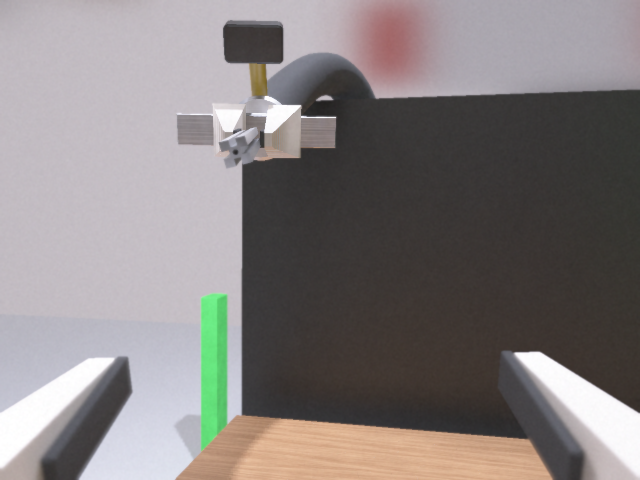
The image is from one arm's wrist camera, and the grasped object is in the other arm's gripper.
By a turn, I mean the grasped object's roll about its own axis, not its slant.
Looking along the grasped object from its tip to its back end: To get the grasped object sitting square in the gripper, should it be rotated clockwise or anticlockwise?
Clockwise

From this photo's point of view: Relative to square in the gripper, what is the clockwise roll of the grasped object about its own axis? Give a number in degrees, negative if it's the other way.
-16
